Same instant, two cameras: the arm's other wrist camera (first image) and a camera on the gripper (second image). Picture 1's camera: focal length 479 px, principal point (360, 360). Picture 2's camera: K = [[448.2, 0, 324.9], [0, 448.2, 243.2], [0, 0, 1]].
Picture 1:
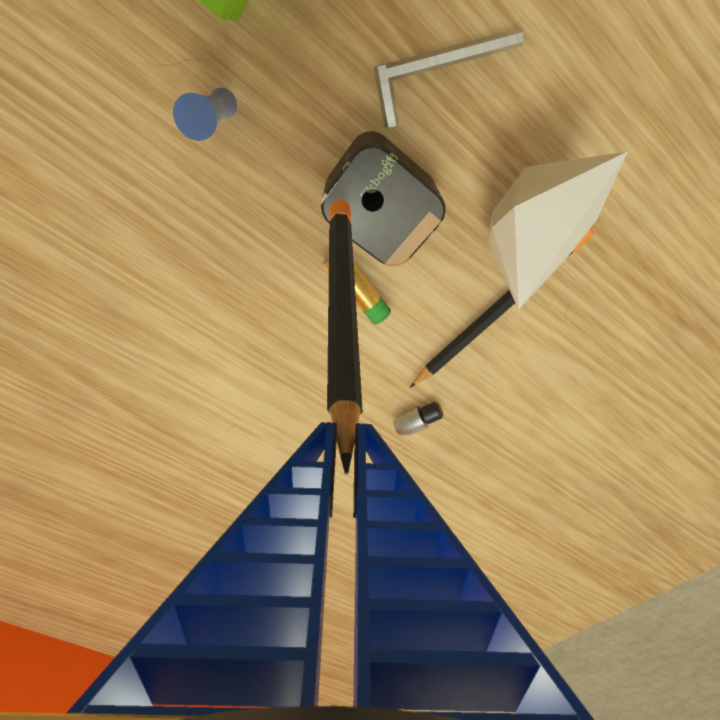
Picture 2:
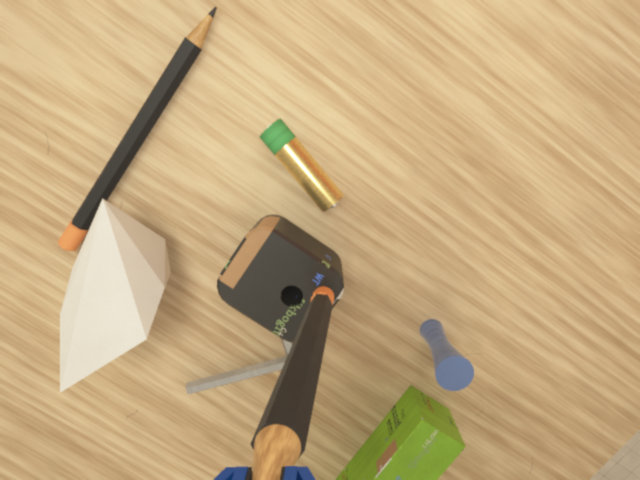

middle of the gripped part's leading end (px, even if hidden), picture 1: (340, 208)
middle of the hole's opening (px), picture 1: (372, 200)
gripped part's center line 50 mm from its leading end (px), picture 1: (341, 264)
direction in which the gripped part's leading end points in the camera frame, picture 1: [-0.04, -0.67, 0.74]
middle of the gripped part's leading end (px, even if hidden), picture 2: (323, 296)
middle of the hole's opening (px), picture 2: (291, 296)
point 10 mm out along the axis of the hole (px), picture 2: (289, 303)
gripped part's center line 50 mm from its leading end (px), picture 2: (314, 327)
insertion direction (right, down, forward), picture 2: [0.01, -0.23, 0.97]
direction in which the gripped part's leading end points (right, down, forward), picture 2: [0.06, -0.09, 0.99]
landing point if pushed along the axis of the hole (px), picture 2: (323, 291)
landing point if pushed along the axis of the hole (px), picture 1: (340, 203)
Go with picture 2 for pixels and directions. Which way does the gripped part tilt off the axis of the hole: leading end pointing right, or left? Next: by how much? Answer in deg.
right, 4 deg
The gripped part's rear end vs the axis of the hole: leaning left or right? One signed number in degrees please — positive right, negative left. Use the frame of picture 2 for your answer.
-4
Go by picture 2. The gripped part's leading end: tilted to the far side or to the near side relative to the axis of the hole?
far side
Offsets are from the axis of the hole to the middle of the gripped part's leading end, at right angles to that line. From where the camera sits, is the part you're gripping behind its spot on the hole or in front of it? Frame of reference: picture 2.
In front
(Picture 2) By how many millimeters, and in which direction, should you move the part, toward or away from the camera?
4.7 mm away from the camera
